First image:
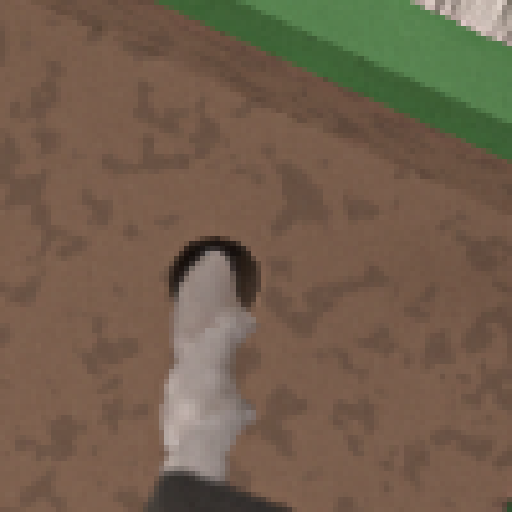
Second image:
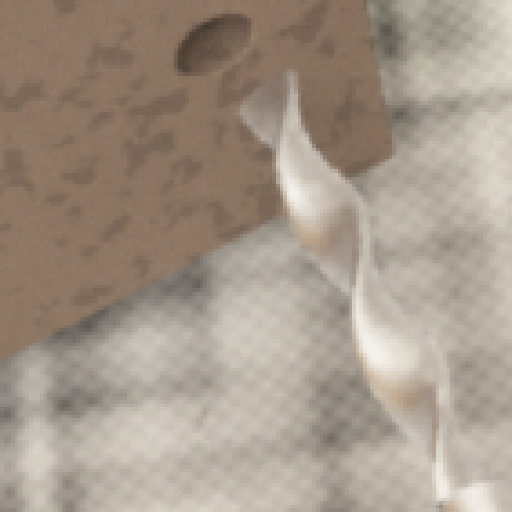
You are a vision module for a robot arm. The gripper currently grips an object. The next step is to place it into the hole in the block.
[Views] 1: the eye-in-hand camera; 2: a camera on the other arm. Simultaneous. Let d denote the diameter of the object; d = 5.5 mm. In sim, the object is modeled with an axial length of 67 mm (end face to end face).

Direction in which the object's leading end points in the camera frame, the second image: [-0.42, -0.72, 0.55]
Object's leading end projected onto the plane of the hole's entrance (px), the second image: (227, 35)
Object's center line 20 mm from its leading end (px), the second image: (372, 301)
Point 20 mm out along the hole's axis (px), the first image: (220, 370)
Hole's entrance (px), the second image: (215, 46)
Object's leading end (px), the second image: (266, 93)

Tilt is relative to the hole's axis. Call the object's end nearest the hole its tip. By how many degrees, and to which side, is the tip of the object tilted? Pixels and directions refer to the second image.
6° to the right

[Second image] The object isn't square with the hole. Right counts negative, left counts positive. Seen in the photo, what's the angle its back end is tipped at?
6°
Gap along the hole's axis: 6 mm

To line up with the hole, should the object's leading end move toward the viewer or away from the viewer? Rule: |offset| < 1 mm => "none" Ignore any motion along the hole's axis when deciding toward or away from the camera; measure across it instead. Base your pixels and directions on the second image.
none
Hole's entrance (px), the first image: (215, 282)
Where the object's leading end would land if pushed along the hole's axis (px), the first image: (215, 264)
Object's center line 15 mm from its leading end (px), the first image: (211, 378)
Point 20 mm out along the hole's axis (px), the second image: (341, 235)
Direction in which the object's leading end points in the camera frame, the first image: [0.09, -0.44, 0.89]
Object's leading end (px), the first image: (217, 289)

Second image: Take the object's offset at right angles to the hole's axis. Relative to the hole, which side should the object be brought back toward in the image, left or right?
Left

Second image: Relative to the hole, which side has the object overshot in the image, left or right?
Right
